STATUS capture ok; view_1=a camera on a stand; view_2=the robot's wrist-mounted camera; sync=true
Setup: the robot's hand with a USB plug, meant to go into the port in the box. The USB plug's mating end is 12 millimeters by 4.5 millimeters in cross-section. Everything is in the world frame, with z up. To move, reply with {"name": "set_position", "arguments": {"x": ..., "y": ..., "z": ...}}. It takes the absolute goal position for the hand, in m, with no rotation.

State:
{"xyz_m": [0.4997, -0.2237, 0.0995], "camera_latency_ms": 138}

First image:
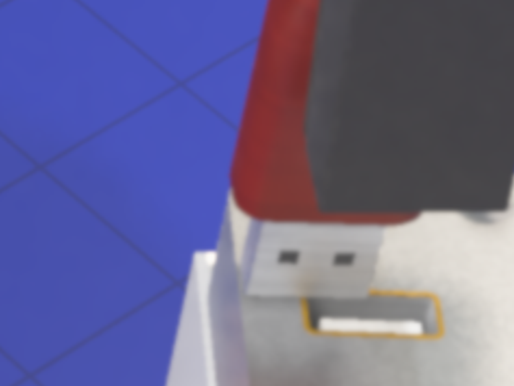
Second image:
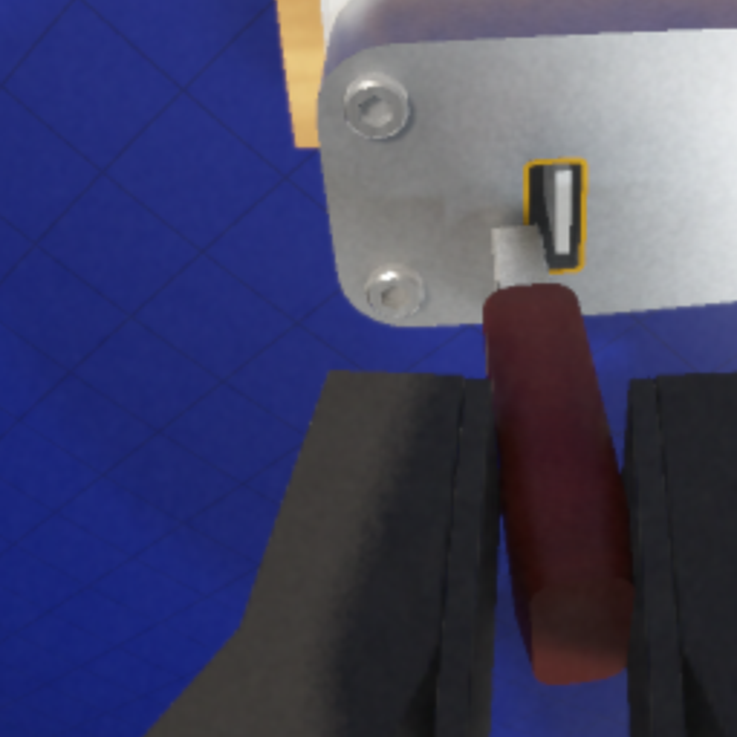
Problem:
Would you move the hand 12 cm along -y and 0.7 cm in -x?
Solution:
{"name": "set_position", "arguments": {"x": 0.4927, "y": -0.3437, "z": 0.0995}}

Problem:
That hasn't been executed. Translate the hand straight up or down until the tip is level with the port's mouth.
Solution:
{"name": "set_position", "arguments": {"x": 0.4997, "y": -0.2237, "z": 0.0993}}
